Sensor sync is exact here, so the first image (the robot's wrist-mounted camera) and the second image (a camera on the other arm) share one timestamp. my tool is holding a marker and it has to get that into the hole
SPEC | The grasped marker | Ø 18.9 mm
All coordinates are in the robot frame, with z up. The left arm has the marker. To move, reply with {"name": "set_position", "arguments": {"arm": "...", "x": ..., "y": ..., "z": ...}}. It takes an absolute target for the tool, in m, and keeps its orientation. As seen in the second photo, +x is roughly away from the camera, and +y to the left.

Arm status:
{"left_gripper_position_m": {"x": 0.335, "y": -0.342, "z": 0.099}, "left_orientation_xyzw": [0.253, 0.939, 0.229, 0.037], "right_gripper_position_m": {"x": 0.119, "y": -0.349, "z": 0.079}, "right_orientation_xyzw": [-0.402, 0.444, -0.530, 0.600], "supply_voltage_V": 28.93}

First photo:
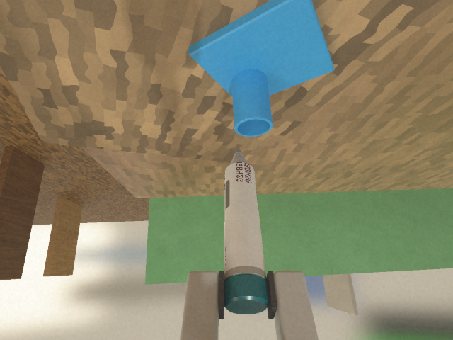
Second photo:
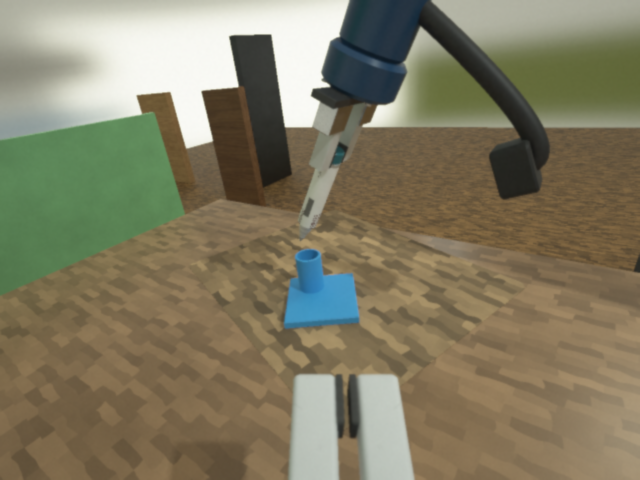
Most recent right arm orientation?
[-0.402, 0.444, -0.530, 0.600]

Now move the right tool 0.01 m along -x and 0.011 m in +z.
{"name": "set_position", "arguments": {"arm": "right", "x": 0.109, "y": -0.349, "z": 0.090}}
